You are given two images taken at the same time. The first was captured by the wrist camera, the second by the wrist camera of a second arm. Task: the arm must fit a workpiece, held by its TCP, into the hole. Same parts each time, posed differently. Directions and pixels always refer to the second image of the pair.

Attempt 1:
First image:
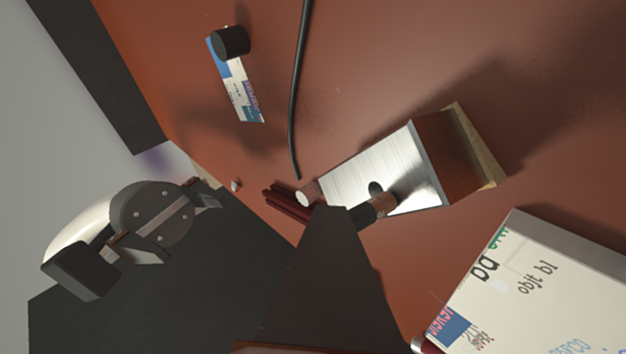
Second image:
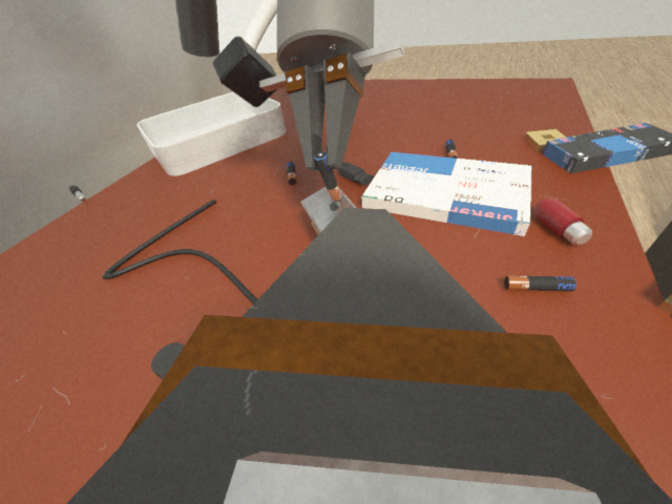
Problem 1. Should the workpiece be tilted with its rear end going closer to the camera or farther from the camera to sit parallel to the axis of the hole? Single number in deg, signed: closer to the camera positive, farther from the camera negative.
-1
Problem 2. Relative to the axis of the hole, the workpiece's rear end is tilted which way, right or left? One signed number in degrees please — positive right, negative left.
4
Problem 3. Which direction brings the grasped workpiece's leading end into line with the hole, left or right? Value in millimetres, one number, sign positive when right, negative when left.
-5
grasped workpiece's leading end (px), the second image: [336, 197]
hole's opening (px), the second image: [334, 206]
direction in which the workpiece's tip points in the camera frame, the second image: [0.27, 0.62, 0.74]
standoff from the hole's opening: 2 mm

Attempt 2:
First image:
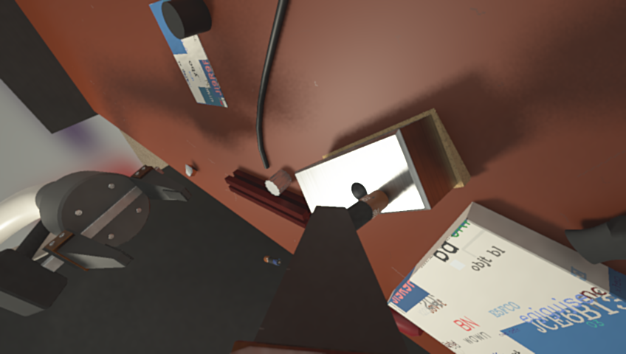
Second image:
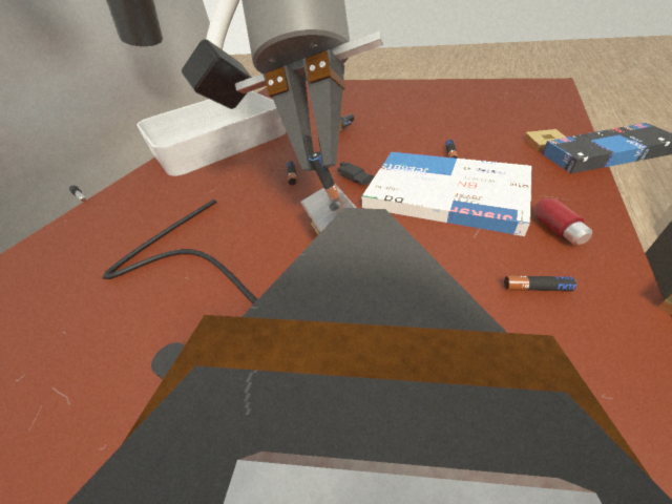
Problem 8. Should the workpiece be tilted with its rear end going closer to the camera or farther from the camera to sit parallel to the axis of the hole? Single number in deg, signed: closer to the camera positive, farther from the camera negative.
0
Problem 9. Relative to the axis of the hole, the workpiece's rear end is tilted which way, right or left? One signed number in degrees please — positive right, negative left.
0
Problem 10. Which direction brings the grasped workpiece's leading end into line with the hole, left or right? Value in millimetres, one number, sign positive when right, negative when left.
-4
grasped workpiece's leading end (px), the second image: [334, 196]
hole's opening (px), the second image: [334, 206]
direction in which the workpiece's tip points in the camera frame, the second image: [0.34, 0.60, 0.72]
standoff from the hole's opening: 1 mm

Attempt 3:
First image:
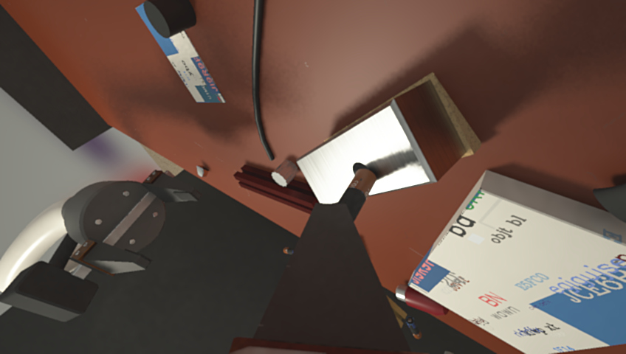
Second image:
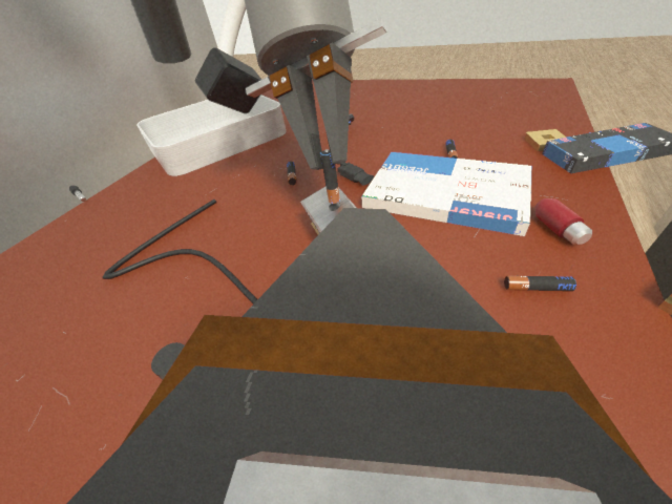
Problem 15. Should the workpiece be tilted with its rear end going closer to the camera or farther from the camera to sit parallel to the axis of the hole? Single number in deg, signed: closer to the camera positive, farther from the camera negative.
7
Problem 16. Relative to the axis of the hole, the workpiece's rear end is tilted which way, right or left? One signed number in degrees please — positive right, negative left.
15
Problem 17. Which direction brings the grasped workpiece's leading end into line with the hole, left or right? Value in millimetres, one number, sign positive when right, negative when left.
-2
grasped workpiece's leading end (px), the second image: [334, 200]
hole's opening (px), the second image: [334, 206]
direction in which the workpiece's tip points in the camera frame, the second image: [0.13, 0.78, 0.62]
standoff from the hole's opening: 2 mm

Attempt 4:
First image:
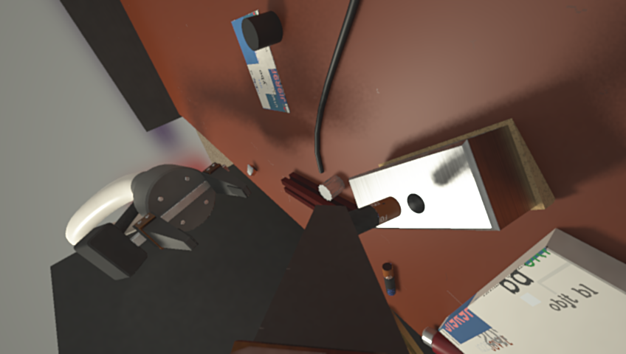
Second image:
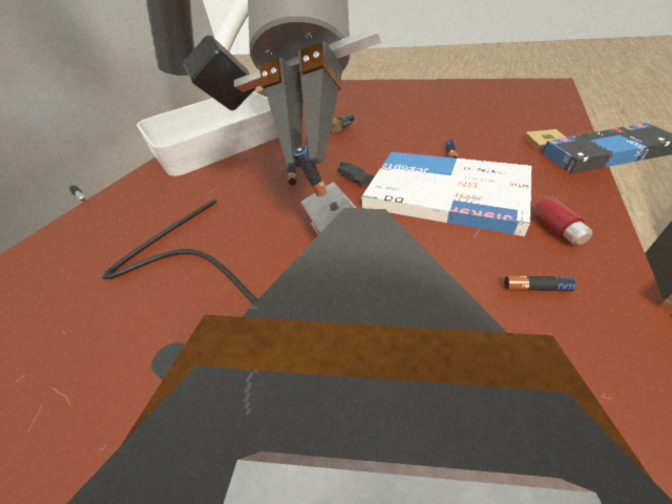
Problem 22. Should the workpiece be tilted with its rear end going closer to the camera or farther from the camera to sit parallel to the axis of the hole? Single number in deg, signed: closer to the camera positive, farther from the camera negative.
-3
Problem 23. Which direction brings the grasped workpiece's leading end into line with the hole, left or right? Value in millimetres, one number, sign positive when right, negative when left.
4
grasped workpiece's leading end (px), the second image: [321, 192]
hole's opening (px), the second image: [334, 206]
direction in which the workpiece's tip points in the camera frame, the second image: [0.33, 0.57, 0.76]
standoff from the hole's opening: 17 mm

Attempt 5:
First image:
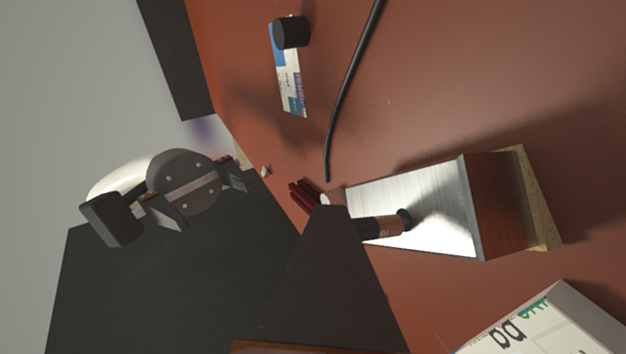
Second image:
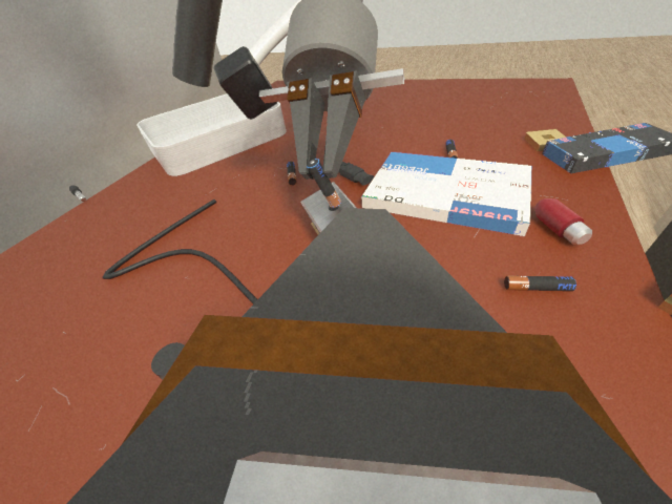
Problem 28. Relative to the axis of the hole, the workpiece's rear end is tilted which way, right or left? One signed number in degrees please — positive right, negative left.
-3
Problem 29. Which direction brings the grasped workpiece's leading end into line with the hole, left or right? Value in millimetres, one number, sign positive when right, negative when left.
-2
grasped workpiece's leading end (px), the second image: [335, 203]
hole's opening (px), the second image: [334, 206]
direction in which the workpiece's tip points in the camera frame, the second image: [0.39, 0.59, 0.71]
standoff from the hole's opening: 3 mm

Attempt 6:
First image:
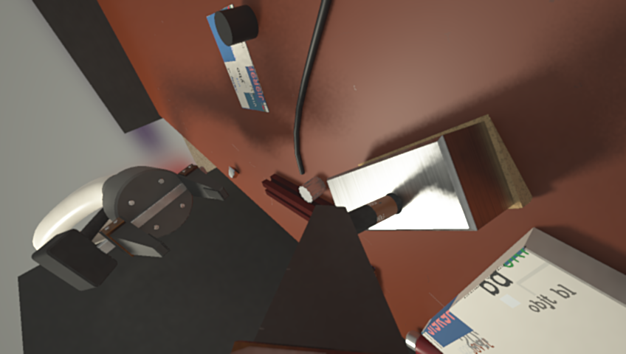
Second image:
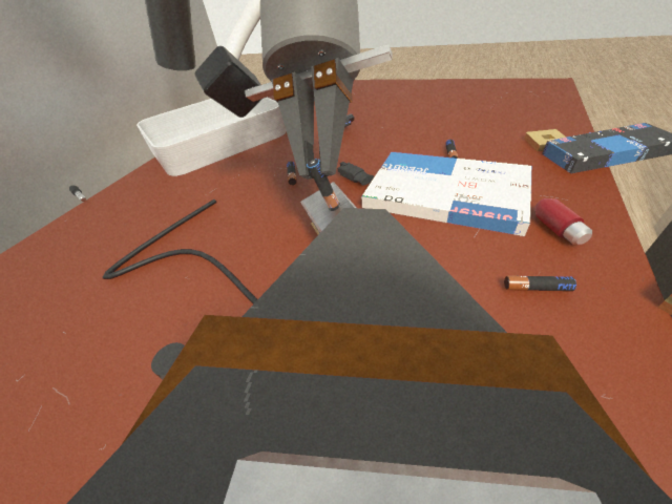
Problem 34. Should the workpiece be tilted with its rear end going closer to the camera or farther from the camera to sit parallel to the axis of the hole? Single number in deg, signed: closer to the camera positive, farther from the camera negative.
0
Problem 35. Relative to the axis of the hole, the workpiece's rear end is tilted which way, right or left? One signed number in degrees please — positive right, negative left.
0
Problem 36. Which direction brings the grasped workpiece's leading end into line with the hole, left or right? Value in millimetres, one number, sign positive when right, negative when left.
0
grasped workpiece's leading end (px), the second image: [333, 204]
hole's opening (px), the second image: [334, 206]
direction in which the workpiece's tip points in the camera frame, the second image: [0.34, 0.60, 0.72]
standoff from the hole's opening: 3 mm
